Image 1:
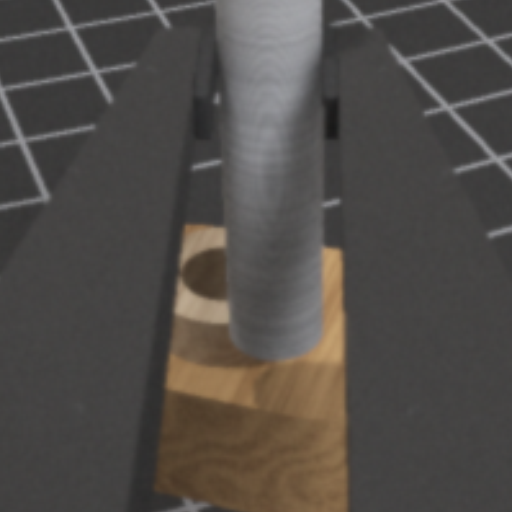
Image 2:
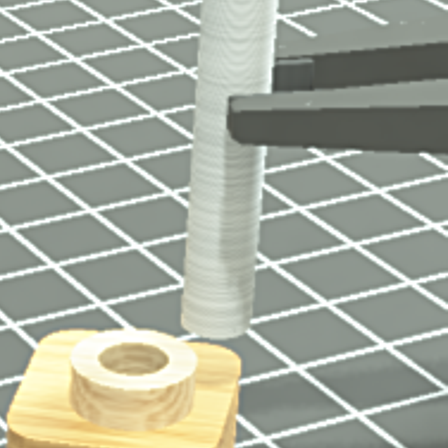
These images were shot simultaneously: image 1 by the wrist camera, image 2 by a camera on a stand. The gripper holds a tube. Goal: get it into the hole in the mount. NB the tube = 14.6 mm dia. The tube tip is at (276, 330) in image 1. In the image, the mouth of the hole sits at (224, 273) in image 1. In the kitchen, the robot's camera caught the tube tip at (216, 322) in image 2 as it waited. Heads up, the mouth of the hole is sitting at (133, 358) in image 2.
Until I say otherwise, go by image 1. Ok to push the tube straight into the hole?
Not yet. Move the tube 8 mm left and 19 mm farther from the camera. Then guide it straight in.

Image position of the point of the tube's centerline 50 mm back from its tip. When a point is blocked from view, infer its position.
(269, 57)

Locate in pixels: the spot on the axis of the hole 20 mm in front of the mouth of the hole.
(220, 176)

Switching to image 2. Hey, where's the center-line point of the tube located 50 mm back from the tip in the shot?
(232, 100)

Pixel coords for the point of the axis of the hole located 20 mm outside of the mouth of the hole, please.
(138, 272)

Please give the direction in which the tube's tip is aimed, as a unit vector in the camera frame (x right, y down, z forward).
[0.06, 0.85, 0.53]

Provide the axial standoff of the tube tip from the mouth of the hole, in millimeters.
3 mm

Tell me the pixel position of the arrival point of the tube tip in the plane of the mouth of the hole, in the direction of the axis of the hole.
(215, 335)

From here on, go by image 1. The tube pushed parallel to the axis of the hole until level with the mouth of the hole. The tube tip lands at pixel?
(276, 344)

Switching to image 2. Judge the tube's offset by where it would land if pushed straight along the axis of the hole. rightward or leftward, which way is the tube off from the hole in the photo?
rightward

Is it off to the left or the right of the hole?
right
